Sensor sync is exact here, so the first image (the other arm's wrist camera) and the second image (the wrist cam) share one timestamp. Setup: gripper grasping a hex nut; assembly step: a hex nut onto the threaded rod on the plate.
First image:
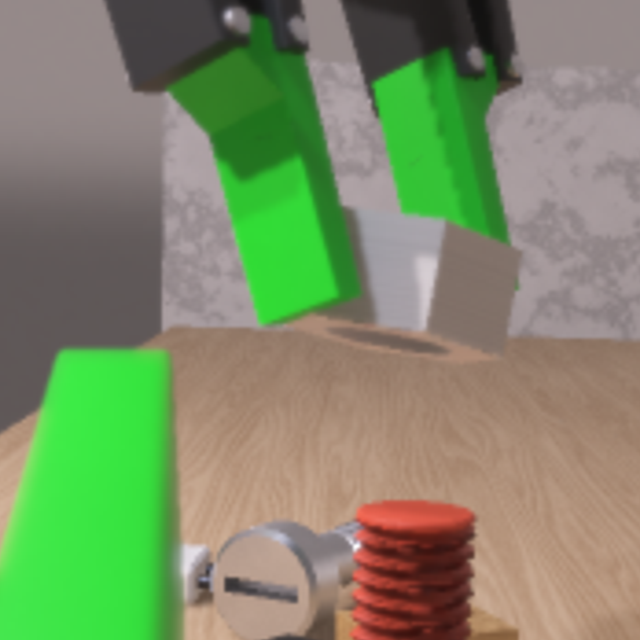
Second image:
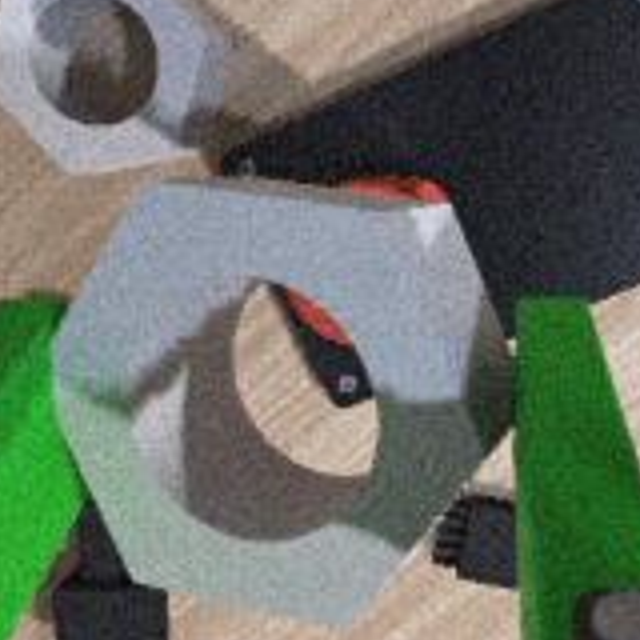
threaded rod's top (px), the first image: (416, 510)
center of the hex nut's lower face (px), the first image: (388, 340)
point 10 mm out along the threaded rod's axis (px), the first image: (418, 459)
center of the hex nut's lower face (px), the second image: (335, 368)
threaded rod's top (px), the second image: (362, 266)
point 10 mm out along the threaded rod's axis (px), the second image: (353, 274)
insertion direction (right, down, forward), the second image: [0.00, -0.23, 0.97]
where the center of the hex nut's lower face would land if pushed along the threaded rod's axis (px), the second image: (368, 322)
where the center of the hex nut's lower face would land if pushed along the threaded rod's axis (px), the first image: (381, 505)

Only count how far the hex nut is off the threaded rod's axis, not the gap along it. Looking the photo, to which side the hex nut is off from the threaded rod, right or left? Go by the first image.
Left

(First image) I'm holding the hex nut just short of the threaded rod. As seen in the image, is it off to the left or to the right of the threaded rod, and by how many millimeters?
To the left, 7 mm

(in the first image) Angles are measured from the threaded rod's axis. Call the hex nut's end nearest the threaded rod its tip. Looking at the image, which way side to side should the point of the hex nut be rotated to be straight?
Right

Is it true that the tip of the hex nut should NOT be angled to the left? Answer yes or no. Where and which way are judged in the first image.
yes

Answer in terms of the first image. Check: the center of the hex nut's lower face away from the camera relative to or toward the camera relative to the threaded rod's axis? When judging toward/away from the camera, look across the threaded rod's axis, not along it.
away

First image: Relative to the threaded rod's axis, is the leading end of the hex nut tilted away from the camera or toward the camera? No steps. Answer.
toward

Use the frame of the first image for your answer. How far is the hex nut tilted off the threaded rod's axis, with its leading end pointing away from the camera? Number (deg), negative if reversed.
-11

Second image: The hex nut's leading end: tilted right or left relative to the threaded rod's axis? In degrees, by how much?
right, 14 degrees
